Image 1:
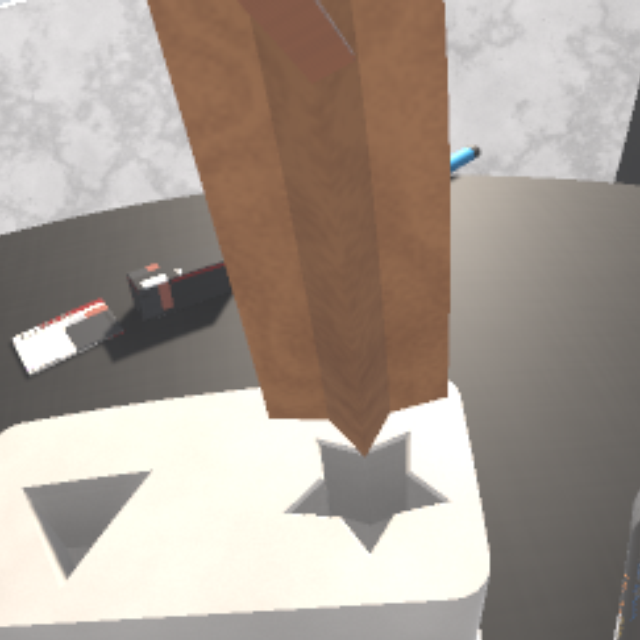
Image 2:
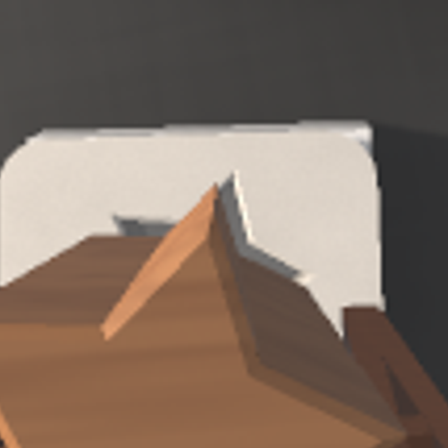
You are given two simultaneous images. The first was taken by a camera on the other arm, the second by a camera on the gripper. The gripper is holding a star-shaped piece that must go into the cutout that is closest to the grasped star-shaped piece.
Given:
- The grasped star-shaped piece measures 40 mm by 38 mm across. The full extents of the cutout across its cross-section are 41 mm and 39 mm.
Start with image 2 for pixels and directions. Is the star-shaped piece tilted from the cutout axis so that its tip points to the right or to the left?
left
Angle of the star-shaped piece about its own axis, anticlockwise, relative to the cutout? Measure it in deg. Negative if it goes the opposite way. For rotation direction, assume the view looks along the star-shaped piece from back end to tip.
3
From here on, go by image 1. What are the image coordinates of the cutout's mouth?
(365, 485)
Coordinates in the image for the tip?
(355, 389)
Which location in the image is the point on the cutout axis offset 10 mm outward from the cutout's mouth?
(363, 461)
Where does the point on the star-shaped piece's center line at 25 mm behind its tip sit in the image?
(345, 306)
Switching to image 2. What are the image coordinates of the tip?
(190, 294)
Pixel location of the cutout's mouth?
(203, 278)
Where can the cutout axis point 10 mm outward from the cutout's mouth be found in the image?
(200, 282)
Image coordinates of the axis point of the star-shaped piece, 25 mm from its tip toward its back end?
(186, 309)
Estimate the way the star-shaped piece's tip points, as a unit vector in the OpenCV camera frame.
[0.03, 0.07, 1.00]
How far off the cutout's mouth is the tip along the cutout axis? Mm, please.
35.4 mm
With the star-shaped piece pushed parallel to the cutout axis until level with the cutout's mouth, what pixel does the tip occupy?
(203, 278)
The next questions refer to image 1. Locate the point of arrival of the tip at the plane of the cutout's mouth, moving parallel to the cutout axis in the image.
(365, 485)
